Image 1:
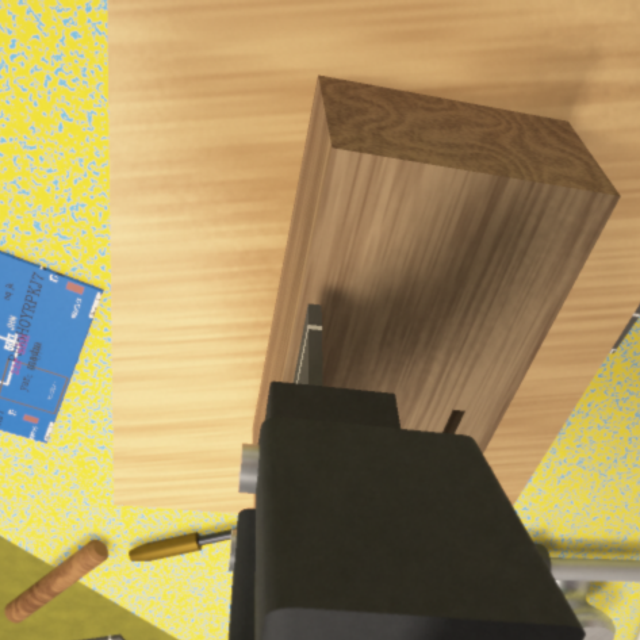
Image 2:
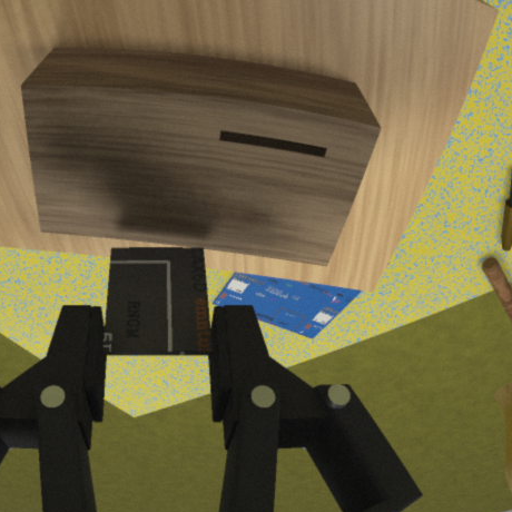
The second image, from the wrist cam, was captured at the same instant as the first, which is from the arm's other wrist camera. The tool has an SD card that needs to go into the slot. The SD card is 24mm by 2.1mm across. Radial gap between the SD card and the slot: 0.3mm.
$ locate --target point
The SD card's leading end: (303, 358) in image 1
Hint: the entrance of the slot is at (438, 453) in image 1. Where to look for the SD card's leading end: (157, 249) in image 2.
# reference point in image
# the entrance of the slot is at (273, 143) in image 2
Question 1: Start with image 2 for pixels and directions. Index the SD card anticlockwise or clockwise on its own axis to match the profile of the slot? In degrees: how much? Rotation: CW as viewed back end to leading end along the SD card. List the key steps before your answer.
Across its leading end, its midline runs from (111, 249) to (203, 249)
Matched to the slot, that would run from (111, 248) to (203, 251)
So it's rolled about 3° anticlockwise
So: Clockwise, 3°
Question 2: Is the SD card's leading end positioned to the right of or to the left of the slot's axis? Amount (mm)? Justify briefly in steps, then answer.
Leading end at (157, 249), slot at (273, 143)
Gap along the axis ≈ 4.5 mm
Pushed straight in, it lands at (159, 238)
Its miss has a component of 110.2 px to the left
Scale that way ≈ 4.1 px/mm
Offset = 110.2 / 4.1 = 26.9 mm
So: Left, 26.9 mm
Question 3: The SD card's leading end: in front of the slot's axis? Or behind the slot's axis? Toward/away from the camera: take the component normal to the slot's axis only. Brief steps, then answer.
Image 2: leading end at (157, 249), slot at (273, 143)
Image 1: leading end at (303, 358), slot at (438, 453)
Let g be the gap along the axis, d the offset away from image 2's camera, and s the offset to the right in image 2
s ≈ -26.9 mm
In image 2 it looks 22.5 mm out along the axis: 0.5 g + 0.84 d + 0.21 s = 22.5
In image 1 it looks -21.2 mm out along the axis: 0.74 g - 0.26 d + 0.61 s = -21.2
Solving: g = 4.4 mm, d = 30.9 mm
So: Behind
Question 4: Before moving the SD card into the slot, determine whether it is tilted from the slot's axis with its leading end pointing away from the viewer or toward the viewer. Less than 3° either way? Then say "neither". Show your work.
If it were straight, the SD card would be seen about 43° from end-on
It's seen about 45° from end-on
Its back end leans 45 - 43 = 2° away from the viewer, so its leading end points toward the viewer
So: neither
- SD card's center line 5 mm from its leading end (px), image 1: (303, 380)
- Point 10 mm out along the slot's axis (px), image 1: (448, 490)
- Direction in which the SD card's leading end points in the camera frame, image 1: [0.00, -0.82, 0.57]
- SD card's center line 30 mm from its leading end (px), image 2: (157, 346)
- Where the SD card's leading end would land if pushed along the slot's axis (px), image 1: (302, 341)
